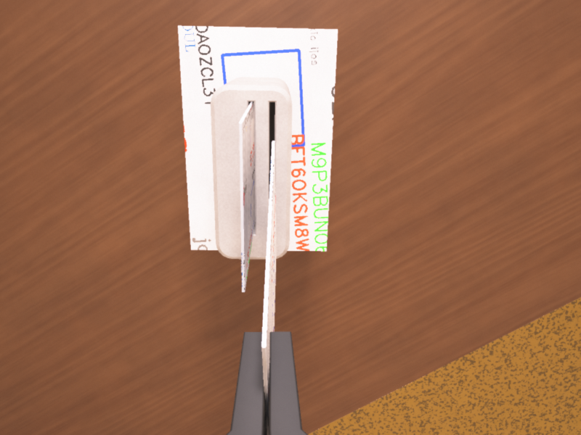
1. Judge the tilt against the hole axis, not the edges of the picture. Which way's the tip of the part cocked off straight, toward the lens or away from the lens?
Toward

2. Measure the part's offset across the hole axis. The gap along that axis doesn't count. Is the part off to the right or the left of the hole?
It's off to the right.

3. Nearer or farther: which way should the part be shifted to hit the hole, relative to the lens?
Nearer

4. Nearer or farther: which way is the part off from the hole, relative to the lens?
Farther
